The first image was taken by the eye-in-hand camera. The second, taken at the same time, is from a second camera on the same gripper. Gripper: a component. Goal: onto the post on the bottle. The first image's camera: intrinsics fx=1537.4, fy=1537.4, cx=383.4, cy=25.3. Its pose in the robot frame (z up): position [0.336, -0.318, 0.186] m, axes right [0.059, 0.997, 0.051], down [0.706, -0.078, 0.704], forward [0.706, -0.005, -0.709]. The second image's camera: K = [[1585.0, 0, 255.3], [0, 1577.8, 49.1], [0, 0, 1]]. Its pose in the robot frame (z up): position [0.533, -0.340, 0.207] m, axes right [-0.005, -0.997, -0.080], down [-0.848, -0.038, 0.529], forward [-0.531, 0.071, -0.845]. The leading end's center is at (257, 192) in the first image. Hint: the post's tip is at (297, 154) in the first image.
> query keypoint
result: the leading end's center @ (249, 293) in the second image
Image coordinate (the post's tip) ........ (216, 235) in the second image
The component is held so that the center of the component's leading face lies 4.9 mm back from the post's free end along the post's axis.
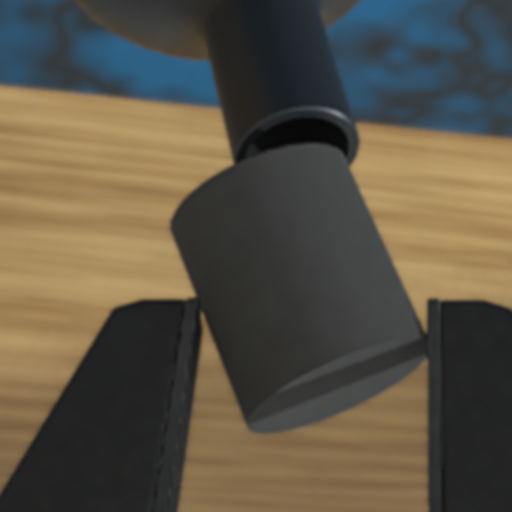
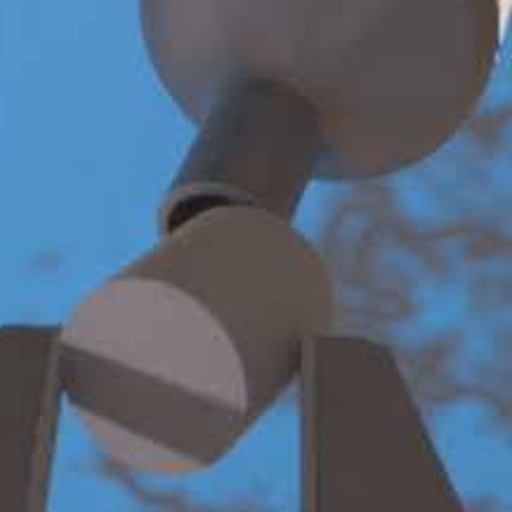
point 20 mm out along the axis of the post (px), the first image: (346, 330)
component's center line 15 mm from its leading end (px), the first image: (323, 346)
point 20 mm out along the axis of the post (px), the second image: (145, 390)
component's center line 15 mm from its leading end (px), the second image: (171, 359)
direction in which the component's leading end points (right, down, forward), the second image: [0.41, -0.22, 0.89]
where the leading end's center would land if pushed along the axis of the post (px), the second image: (263, 258)
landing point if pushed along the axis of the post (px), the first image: (248, 152)
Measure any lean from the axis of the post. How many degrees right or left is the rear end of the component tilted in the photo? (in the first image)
8° right.
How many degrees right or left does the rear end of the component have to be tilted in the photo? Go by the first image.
8° left.
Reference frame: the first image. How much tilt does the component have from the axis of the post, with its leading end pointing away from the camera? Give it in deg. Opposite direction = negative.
-19
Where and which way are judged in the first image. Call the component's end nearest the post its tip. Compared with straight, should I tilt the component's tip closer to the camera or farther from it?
Farther from the camera.
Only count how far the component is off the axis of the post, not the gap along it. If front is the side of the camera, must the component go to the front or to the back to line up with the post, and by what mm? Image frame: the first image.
To the back, 1.9 mm.
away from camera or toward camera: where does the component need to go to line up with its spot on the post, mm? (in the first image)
away from camera, 1.9 mm
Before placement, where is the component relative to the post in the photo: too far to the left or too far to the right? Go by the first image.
It's too far to the left.
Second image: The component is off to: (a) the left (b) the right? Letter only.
b
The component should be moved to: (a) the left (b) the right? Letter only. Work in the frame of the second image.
a
